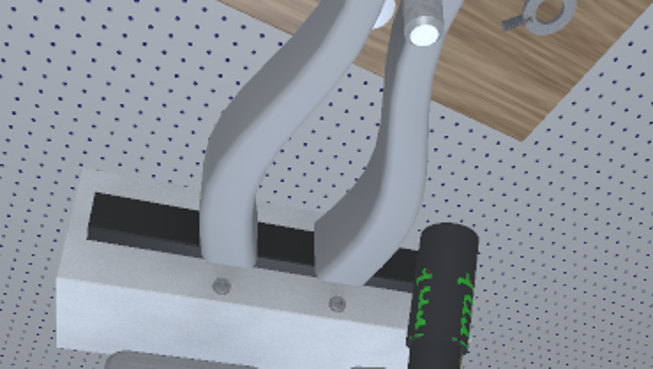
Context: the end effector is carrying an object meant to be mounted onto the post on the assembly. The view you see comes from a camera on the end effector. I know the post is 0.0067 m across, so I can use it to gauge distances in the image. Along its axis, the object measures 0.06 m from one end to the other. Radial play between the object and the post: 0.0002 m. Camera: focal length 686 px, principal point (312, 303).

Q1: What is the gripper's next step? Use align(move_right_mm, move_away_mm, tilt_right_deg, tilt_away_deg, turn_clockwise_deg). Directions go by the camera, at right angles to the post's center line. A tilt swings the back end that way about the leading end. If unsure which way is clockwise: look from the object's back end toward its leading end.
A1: align(-2.5, -26.8, 9, 0, 0)

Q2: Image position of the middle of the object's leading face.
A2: (449, 236)

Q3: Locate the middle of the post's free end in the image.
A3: (424, 35)

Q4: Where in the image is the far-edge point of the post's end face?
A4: (425, 46)

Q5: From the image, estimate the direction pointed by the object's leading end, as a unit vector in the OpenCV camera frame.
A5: [0.18, -0.91, 0.38]

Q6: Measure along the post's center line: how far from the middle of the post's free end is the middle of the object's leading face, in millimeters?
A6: 24.0 mm

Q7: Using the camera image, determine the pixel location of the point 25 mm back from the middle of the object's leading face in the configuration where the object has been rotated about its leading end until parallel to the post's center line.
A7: (457, 361)

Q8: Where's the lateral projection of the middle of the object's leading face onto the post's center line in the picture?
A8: (430, 152)

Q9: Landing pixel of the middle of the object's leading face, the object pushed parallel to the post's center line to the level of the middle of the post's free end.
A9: (443, 133)
